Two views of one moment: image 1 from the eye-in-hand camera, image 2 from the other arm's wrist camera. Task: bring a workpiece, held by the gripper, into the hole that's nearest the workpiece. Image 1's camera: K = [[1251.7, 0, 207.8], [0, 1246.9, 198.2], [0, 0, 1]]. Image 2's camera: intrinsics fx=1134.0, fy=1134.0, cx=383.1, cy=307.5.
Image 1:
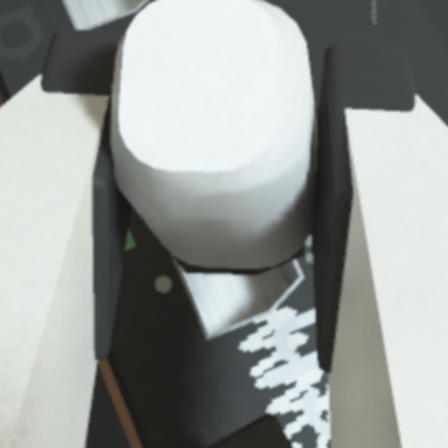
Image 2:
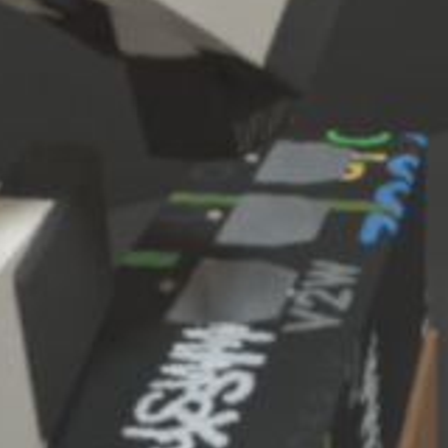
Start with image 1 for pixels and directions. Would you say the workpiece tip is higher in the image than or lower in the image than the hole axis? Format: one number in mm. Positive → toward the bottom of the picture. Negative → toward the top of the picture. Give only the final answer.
-0.5

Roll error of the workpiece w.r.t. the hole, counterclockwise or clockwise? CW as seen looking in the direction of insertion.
Clockwise

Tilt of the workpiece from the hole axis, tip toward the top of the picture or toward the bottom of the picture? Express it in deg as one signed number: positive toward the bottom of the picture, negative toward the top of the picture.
-2

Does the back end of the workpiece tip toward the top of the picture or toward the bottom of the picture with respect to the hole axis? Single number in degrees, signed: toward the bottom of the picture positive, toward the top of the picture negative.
2

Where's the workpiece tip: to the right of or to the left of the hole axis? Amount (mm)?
Right, 1.1 mm

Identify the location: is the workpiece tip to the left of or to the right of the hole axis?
Right

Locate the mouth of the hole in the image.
(233, 256)

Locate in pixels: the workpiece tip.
(247, 205)

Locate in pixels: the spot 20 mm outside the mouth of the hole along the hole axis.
(237, 213)

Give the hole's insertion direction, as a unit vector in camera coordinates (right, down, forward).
[-0.01, 0.28, 0.96]

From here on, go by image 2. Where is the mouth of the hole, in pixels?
(235, 291)

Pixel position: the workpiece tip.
(229, 138)

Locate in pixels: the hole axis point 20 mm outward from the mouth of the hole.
(221, 151)

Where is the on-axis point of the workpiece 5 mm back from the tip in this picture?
(220, 99)

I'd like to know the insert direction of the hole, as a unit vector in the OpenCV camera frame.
[0.02, 0.87, 0.50]

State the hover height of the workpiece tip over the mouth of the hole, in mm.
21.8 mm

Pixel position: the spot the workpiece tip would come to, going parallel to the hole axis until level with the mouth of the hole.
(244, 292)

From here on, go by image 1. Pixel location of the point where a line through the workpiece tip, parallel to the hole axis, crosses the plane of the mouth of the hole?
(241, 252)

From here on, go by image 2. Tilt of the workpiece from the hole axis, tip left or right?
Right

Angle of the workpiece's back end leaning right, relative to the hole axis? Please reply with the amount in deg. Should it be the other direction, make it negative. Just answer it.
-7

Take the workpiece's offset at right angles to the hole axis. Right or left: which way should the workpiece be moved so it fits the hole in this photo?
left

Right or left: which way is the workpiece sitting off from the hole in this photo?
right
